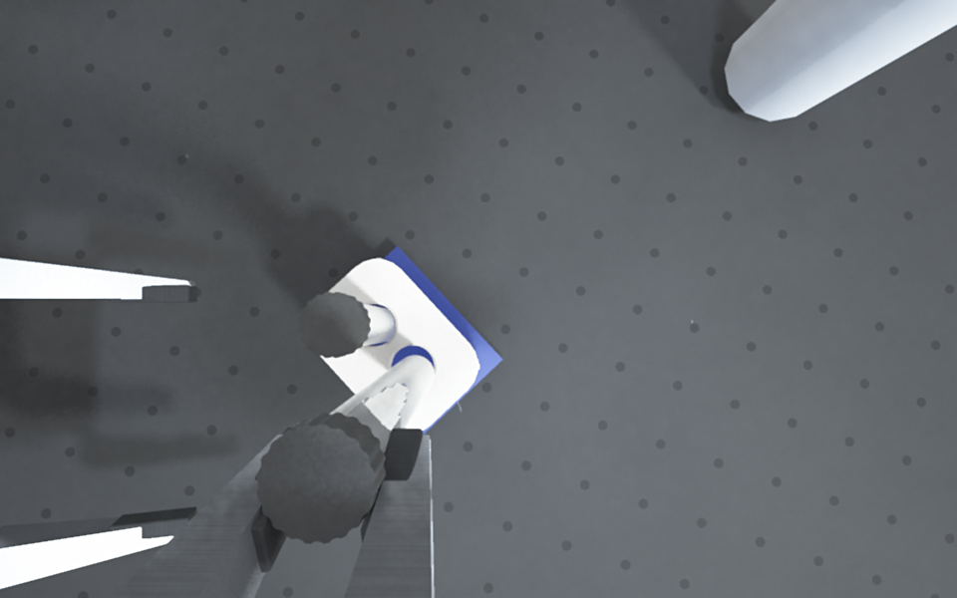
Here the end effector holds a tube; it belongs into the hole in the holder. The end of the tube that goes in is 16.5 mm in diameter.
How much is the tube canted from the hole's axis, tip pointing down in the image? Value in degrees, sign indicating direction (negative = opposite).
-3

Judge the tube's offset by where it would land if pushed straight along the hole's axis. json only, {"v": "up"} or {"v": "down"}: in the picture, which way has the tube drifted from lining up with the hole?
{"v": "down"}

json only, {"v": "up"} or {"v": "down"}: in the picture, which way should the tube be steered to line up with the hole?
{"v": "up"}

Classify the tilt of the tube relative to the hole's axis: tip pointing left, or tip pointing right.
right

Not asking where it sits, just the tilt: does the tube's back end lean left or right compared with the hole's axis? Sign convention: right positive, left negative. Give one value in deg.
-2

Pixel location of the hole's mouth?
(412, 366)

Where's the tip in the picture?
(415, 374)

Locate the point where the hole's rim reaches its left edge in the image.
(391, 366)

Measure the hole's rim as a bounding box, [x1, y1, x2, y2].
[391, 345, 433, 388]

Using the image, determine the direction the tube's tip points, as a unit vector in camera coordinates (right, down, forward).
[0.01, 0.01, 1.00]

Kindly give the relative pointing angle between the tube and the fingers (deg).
21°

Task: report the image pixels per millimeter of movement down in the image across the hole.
2.3

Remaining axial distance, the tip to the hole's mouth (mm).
Can't tell exactly from nearly end-on: about 0 to 19 mm. A side view would settle it.

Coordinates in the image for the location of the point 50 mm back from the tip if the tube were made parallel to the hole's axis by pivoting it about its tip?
(396, 392)

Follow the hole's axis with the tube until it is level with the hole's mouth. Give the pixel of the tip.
(417, 372)
